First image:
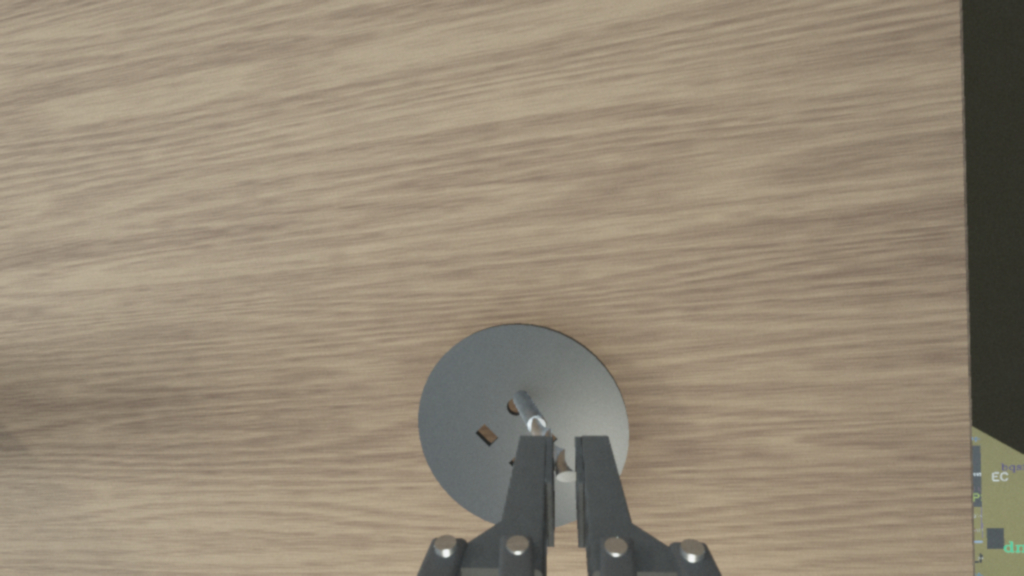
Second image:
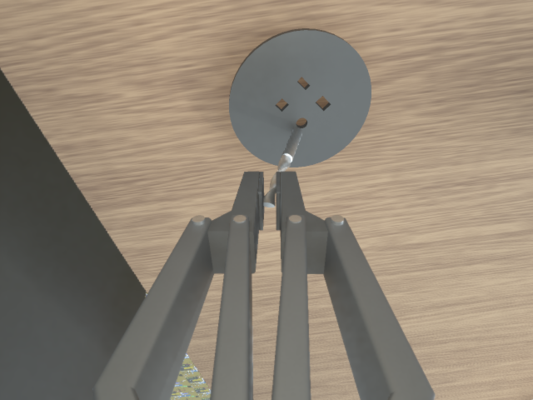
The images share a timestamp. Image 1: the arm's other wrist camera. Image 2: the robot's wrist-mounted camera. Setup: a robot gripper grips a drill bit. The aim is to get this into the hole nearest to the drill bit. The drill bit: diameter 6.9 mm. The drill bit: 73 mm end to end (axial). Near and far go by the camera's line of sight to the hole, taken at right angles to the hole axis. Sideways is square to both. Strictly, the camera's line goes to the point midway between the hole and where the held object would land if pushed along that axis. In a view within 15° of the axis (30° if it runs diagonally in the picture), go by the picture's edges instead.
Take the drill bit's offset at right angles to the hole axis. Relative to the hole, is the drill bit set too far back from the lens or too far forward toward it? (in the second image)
Too far back from the lens, 3.6 mm.

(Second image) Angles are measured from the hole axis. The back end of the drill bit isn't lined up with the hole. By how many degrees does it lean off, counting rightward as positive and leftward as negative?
-19°

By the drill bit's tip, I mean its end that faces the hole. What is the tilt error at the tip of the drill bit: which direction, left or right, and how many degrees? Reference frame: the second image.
Right, 19°

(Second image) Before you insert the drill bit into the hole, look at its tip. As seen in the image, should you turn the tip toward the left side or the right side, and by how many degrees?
The left side, 19 degrees

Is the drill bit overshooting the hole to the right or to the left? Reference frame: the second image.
left

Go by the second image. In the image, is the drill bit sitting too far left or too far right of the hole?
Left
